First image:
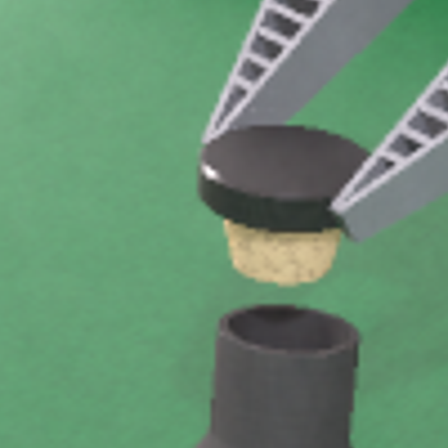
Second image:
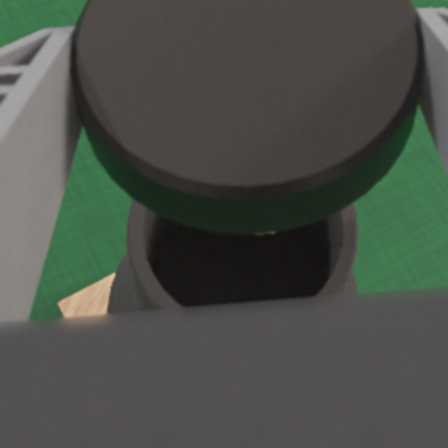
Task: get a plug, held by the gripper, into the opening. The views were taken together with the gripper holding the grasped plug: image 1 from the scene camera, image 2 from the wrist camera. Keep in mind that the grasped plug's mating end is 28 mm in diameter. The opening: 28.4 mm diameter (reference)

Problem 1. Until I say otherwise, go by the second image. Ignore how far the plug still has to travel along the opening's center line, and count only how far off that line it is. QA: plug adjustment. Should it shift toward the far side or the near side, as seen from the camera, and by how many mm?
Near side, 3 mm
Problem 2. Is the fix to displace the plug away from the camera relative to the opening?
No
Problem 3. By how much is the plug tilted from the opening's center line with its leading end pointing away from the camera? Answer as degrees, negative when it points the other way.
-5.5
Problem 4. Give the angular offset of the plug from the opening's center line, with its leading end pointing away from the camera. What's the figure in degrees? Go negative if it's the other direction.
-5.5
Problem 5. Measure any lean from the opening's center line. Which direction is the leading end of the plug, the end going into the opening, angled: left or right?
right
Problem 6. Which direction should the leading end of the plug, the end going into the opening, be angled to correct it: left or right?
left
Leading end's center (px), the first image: [282, 261]
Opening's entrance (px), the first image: [289, 328]
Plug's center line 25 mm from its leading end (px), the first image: [287, 158]
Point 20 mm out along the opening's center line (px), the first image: [296, 245]
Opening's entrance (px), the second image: [244, 226]
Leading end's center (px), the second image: [256, 157]
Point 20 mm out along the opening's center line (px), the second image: [251, 167]
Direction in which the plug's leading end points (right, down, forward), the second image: [-0.05, 0.60, 0.80]
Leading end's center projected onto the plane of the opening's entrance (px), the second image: [250, 206]
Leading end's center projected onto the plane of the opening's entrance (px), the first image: [276, 329]
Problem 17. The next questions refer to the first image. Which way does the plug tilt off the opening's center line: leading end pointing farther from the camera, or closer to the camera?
Farther
